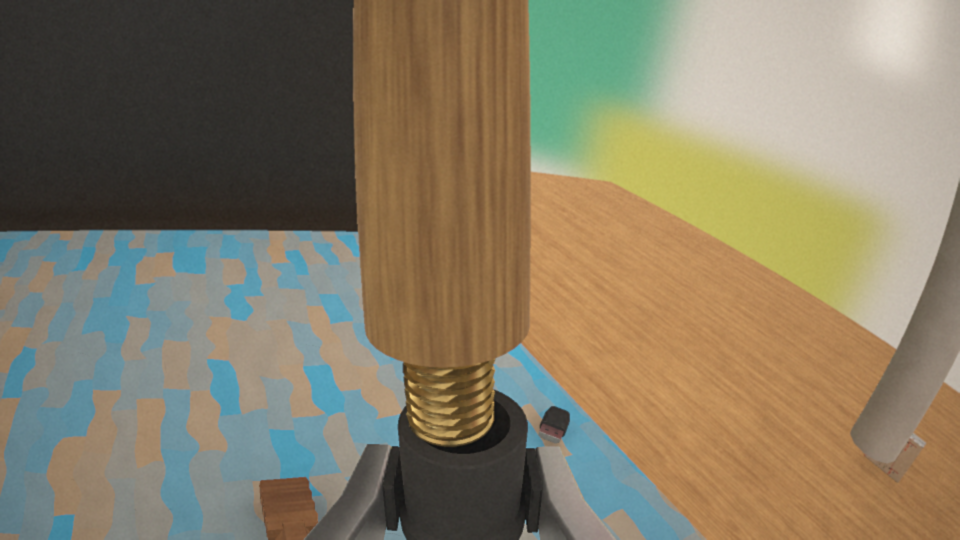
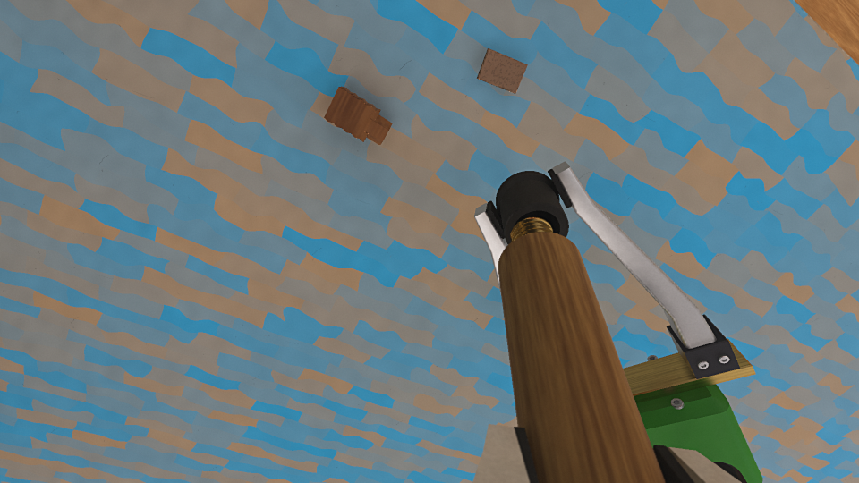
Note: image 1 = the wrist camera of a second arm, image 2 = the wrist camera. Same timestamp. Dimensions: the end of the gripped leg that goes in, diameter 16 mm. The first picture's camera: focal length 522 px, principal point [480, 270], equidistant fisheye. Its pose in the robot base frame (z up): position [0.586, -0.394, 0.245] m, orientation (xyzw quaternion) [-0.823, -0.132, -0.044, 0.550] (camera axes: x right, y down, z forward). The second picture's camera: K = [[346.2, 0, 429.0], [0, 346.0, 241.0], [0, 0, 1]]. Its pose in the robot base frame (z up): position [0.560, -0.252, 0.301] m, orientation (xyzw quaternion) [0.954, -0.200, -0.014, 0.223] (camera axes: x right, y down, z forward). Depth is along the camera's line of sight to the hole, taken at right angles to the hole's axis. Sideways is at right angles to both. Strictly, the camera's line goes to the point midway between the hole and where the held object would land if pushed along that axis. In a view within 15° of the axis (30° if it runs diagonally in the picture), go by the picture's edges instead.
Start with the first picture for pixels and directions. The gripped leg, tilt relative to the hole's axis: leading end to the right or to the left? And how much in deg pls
1.2° right
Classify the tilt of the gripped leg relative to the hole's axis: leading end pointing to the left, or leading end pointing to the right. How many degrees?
1.2° right
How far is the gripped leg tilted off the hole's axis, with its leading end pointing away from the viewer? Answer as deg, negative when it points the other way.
-0.9
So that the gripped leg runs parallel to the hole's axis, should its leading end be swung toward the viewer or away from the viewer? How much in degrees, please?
0.9° away
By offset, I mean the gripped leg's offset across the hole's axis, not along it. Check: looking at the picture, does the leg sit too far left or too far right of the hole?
Too far left
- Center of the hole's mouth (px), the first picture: [462, 421]
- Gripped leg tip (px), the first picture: [450, 420]
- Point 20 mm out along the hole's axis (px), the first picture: [463, 327]
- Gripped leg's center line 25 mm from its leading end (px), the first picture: [446, 297]
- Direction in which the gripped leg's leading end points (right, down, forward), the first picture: [0.00, 0.92, 0.40]
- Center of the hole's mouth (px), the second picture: [536, 231]
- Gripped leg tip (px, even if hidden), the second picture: [531, 234]
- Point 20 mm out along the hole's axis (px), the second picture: [546, 261]
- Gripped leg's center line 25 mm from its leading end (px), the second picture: [540, 274]
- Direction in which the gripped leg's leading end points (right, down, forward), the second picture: [0.12, -0.53, 0.84]
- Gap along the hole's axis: 0.3 mm
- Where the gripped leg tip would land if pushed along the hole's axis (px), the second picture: [531, 233]
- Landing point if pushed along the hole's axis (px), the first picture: [450, 421]
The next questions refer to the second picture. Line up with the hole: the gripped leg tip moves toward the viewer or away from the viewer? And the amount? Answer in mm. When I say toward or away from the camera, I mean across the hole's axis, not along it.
0.6 mm toward
